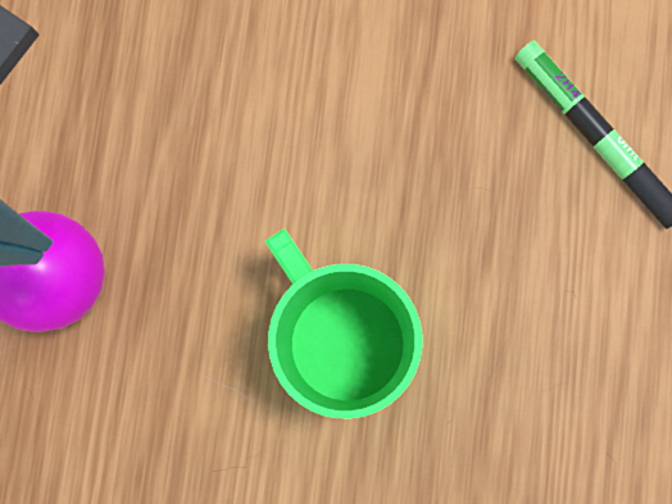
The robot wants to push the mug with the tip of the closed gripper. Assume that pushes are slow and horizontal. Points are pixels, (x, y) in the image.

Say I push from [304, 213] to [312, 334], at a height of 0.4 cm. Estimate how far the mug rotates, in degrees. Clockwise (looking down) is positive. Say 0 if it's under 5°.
-44
